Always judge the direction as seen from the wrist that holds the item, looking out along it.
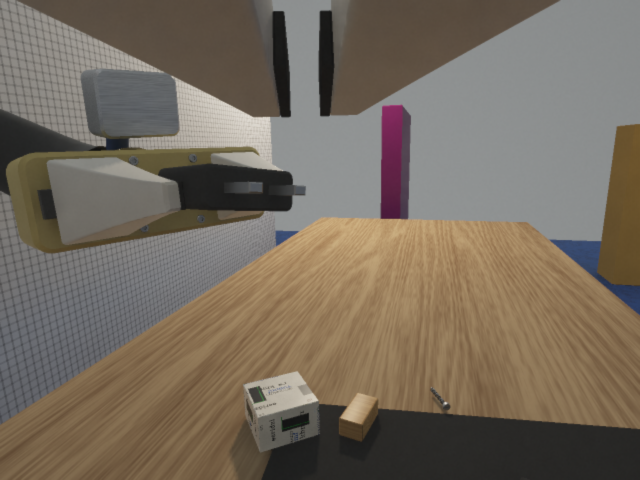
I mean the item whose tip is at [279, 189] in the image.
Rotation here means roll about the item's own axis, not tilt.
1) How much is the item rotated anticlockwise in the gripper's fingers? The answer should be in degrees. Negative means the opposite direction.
8.1
